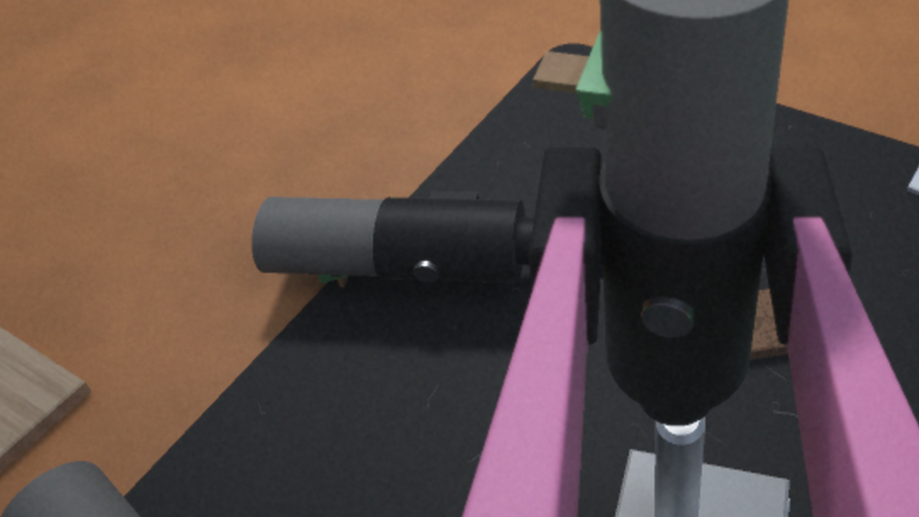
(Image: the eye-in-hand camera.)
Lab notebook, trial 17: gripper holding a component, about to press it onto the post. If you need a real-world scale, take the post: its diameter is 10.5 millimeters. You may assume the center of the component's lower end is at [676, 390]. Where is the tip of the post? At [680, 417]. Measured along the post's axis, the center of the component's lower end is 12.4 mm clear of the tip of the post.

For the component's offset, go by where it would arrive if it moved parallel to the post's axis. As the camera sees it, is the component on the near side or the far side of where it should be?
the near side

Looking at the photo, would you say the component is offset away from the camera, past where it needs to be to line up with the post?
No

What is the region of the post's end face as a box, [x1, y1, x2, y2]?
[662, 400, 699, 435]

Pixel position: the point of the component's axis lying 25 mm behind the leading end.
[679, 313]

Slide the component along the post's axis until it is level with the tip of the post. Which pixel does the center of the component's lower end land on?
[674, 424]
